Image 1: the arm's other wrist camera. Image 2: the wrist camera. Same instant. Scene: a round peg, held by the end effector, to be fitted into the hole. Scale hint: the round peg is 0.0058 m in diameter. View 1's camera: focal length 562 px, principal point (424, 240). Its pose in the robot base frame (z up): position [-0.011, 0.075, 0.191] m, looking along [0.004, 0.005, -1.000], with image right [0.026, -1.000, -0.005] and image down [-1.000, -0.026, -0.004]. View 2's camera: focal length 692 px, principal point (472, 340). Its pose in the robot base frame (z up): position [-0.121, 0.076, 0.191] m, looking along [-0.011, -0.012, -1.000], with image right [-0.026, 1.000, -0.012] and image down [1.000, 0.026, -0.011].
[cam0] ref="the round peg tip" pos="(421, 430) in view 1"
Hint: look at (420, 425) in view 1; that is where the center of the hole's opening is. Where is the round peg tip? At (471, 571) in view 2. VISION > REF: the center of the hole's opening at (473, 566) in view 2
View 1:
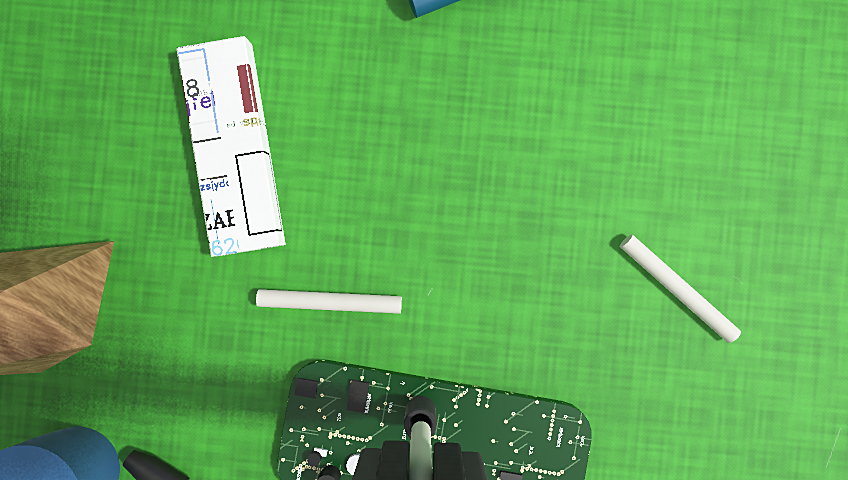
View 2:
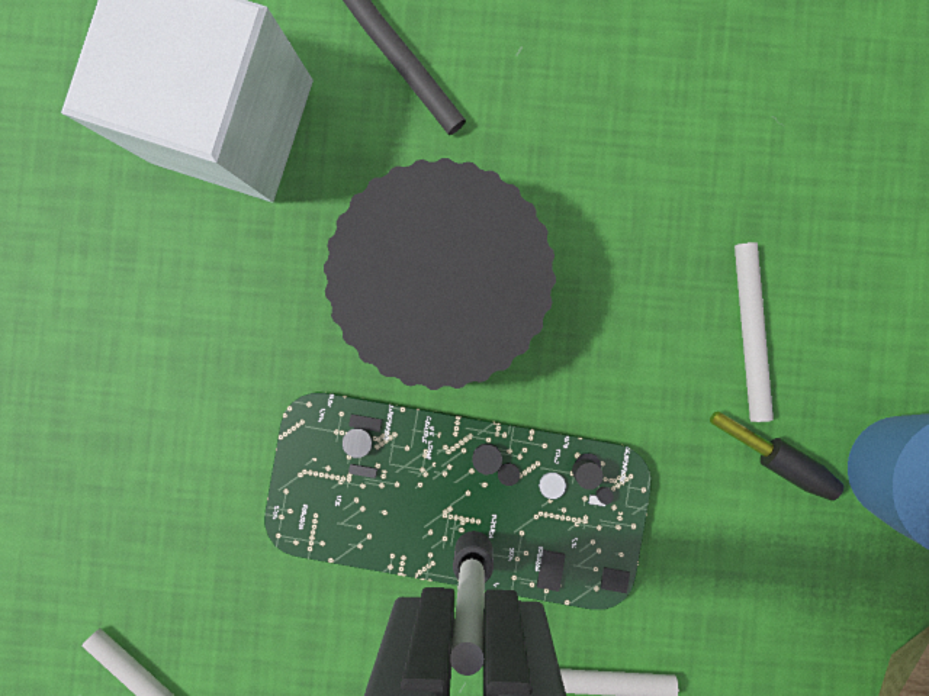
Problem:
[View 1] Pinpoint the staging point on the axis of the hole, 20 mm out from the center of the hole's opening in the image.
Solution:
(419, 449)

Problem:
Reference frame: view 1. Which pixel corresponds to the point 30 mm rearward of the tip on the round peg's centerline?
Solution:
(420, 472)

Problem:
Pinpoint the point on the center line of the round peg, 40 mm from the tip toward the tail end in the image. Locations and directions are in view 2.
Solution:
(468, 640)

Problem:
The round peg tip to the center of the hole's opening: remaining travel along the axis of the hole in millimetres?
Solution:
4.3 mm

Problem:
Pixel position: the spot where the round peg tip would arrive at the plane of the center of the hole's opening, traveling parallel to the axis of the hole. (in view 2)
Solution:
(472, 565)

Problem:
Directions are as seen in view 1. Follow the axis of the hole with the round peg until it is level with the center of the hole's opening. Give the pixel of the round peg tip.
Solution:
(421, 426)
